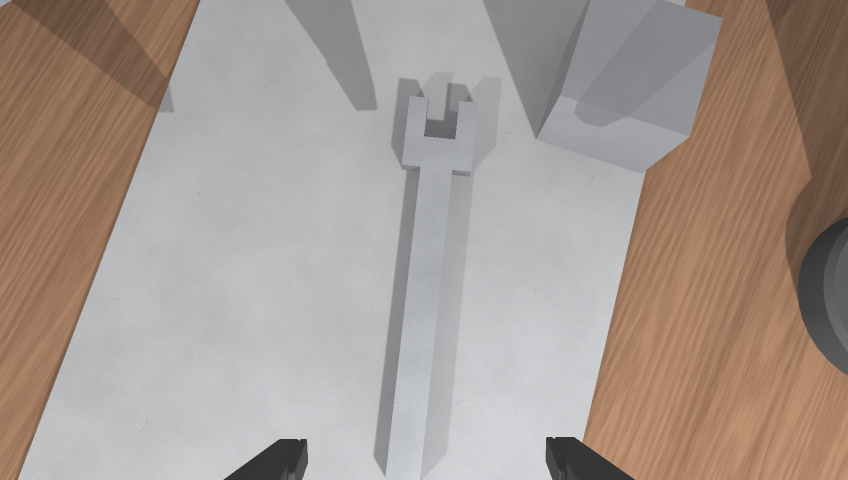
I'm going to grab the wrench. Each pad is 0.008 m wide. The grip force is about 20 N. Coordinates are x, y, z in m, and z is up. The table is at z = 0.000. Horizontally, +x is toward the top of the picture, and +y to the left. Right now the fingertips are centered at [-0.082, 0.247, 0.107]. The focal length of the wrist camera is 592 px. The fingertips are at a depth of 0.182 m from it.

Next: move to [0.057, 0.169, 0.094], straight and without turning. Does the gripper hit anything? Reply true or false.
false

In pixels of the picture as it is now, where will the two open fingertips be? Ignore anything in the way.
[538, 50] and [737, 48]
